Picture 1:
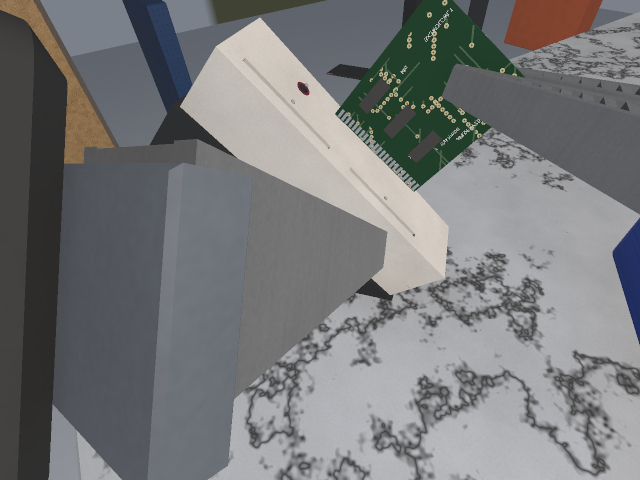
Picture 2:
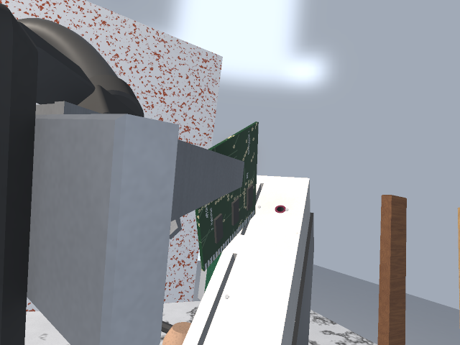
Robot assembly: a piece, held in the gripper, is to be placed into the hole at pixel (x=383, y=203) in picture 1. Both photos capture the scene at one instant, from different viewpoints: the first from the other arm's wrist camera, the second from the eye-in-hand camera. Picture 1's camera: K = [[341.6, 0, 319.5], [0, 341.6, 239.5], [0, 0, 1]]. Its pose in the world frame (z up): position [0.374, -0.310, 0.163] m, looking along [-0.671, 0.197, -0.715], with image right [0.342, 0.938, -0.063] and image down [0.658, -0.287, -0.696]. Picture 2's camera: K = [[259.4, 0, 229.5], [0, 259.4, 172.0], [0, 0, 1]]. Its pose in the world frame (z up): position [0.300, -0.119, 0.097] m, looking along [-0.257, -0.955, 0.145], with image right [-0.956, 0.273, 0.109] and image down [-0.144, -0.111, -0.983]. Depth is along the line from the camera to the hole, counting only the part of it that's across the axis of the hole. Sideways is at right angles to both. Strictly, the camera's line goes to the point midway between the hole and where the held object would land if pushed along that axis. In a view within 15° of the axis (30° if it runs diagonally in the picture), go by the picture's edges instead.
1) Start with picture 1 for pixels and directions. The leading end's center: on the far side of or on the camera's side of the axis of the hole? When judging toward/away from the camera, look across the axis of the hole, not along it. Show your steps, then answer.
Picture 1: leading end at (375, 153), hole at (383, 203)
Picture 2: leading end at (231, 238), hole at (219, 295)
Let g be the gap along the axis, d the offset away from picture 1's camera, and s the offset downward in picture 1
s ≈ -21.4 mm
In picture 1 it looks 7.0 mm out along the axis: 0.86 g + 0.5 d + 0.04 s = 7.0
In picture 2 it looks 21.1 mm out along the axis: 0.54 g - 0.76 d - 0.36 s = 21.1
Solving: g = 13.7 mm, d = -7.9 mm
So: camera's side
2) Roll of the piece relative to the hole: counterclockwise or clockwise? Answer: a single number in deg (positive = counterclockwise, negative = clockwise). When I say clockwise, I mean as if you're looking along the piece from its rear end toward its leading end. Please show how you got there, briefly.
Across its leading end, its midline runs from (336, 114) to (413, 190)
Matched to the hole, that would run from (332, 118) to (414, 185)
So it's rolled about 13° clockwise
So: -13
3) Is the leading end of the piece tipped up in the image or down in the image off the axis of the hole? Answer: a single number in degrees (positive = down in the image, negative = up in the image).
11
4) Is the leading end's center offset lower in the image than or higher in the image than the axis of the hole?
higher
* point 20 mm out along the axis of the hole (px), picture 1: (419, 183)
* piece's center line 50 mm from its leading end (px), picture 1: (474, 50)
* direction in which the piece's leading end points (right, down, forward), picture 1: [-0.57, 0.53, 0.63]
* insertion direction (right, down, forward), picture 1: [-0.65, 0.36, 0.68]
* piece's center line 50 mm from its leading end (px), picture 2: (229, 148)
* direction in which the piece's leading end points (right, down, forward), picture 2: [0.02, 0.87, 0.49]
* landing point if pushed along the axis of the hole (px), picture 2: (236, 255)
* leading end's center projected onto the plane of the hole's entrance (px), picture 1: (352, 168)
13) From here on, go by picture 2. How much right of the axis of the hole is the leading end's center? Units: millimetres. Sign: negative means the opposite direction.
14.3
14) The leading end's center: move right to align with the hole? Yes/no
no
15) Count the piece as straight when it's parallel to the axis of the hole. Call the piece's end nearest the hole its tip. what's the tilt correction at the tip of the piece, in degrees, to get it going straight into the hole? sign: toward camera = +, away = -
-3°
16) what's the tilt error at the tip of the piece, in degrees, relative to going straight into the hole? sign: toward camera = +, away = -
+3°
